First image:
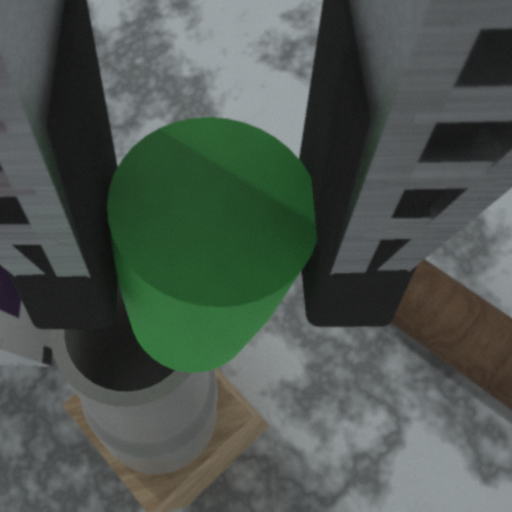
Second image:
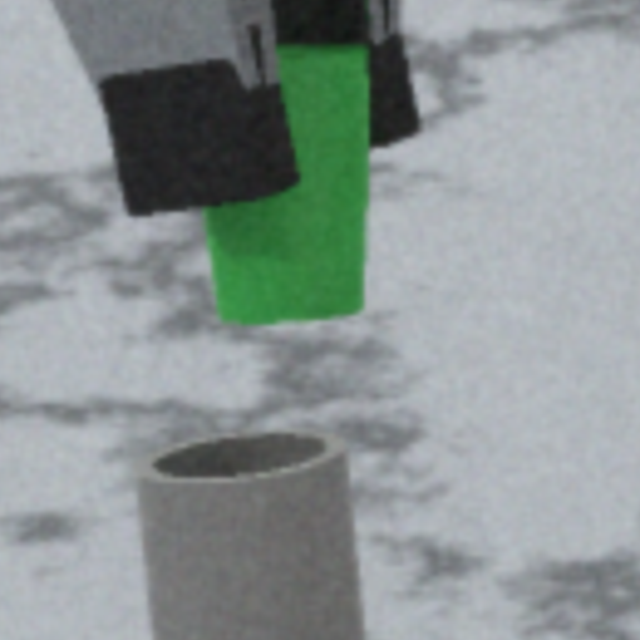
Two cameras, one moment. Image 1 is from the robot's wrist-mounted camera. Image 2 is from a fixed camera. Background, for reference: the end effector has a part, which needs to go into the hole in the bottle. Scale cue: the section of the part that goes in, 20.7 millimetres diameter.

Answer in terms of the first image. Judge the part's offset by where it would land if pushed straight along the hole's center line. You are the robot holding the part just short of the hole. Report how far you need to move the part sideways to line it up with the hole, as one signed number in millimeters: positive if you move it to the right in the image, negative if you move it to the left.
-10 mm
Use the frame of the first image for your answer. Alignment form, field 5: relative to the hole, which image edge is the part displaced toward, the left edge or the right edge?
Right edge
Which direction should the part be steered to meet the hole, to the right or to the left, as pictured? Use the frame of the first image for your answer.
It should be steered to the left.
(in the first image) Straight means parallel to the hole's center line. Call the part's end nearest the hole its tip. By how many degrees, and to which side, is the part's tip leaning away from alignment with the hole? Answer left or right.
6 degrees, left
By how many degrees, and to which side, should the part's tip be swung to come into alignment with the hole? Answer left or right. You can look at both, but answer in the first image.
6 degrees, right
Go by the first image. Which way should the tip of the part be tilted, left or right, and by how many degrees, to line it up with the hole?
Right, 6 degrees
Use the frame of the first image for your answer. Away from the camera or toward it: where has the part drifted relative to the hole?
Toward it
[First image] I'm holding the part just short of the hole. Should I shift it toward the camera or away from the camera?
I should shift it away from the camera.
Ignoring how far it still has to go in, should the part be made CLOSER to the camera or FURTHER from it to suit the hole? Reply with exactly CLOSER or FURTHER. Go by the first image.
FURTHER
